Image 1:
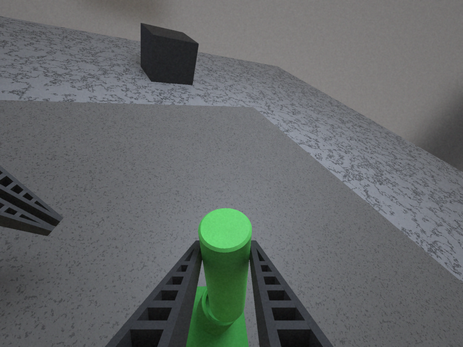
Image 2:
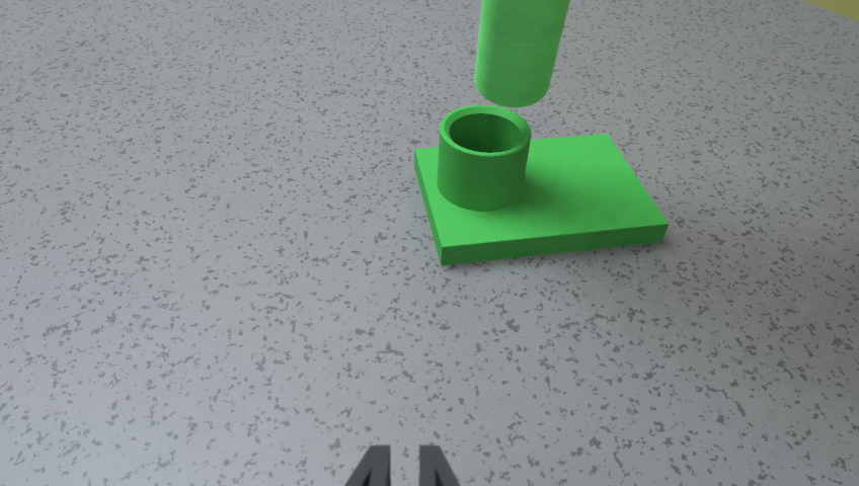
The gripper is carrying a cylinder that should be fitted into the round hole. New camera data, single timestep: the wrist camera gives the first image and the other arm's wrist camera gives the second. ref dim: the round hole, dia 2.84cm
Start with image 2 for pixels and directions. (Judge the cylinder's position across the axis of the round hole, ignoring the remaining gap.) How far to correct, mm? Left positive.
7.6 mm
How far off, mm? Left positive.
-7.6 mm
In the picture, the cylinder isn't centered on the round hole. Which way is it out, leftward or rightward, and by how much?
Rightward, 7.6 mm
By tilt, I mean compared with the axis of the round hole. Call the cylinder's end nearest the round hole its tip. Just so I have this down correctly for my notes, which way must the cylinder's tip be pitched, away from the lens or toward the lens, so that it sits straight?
Toward
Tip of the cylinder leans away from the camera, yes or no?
Yes
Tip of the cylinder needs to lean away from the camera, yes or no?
No
